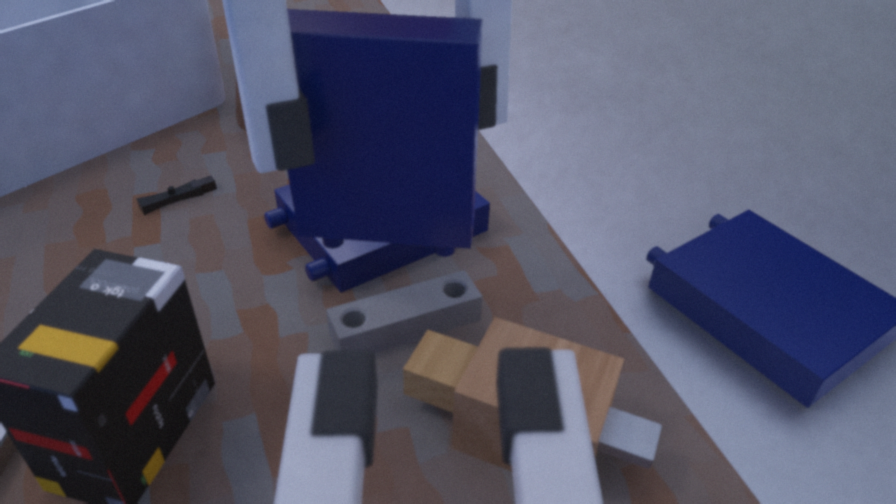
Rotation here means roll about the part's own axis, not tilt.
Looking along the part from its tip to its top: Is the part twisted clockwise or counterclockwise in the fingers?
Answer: counterclockwise
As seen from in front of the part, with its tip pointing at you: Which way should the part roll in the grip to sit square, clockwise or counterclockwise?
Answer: clockwise
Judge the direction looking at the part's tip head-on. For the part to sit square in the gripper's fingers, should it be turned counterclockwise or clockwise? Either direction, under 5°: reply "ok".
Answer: clockwise
